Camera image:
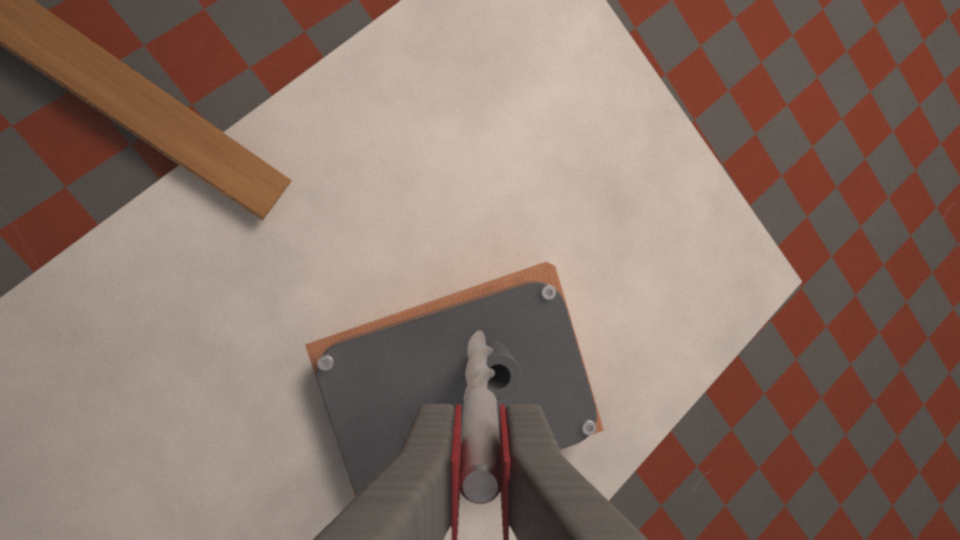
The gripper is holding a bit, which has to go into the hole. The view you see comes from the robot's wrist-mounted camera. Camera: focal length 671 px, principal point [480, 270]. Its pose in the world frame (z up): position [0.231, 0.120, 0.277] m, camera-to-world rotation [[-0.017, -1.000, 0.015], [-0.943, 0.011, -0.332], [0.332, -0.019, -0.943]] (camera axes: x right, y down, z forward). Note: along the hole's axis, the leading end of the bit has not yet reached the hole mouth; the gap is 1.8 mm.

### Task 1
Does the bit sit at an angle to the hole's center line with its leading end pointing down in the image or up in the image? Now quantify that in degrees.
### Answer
Up, 7°
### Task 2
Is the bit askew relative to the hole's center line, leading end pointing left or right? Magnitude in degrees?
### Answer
Right, 5°
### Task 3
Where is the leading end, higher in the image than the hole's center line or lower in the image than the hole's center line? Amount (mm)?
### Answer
Higher, 13 mm
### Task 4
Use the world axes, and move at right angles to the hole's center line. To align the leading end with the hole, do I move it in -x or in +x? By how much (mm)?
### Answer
-x, 13 mm
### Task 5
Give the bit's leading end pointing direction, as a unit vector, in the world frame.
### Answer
[0.20, -0.33, -0.92]
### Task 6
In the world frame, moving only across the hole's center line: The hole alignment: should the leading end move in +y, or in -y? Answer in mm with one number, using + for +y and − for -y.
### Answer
-6
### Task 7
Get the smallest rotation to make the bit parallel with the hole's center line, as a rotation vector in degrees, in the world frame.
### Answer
[5, 7, -1]
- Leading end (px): [480, 342]
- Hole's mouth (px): [498, 376]
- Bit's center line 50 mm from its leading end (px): [480, 395]
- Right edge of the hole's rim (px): [510, 376]
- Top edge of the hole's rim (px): [498, 364]
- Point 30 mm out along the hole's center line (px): [509, 397]
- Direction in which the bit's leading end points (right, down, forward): [0.00, -0.18, 0.98]
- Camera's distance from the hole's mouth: 23.7 cm
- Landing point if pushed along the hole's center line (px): [479, 341]
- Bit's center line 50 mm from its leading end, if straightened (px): [496, 372]
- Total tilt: 9°
